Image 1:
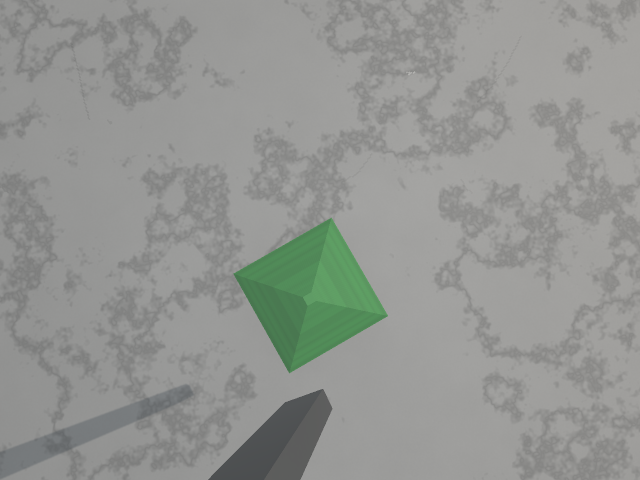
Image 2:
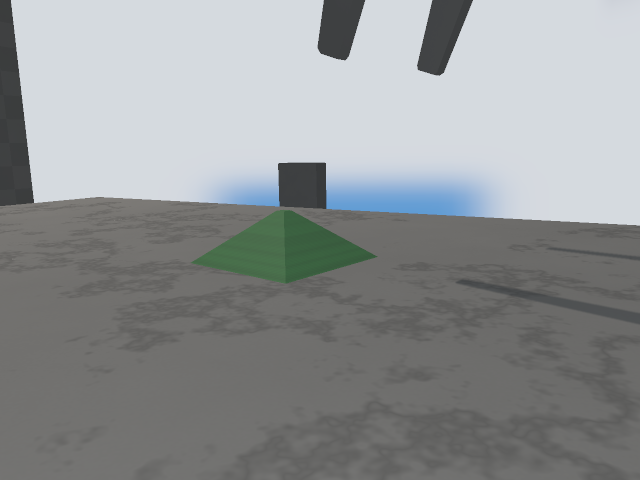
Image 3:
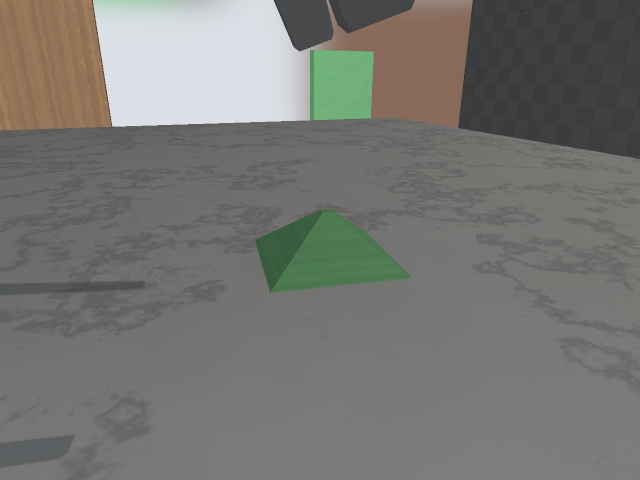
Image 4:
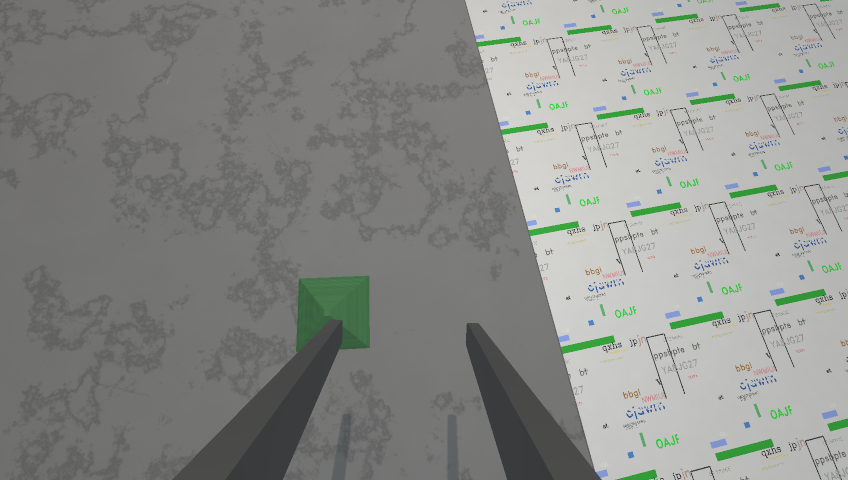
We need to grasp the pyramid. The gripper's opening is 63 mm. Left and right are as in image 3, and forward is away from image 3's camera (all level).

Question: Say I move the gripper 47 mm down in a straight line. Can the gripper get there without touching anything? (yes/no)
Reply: yes
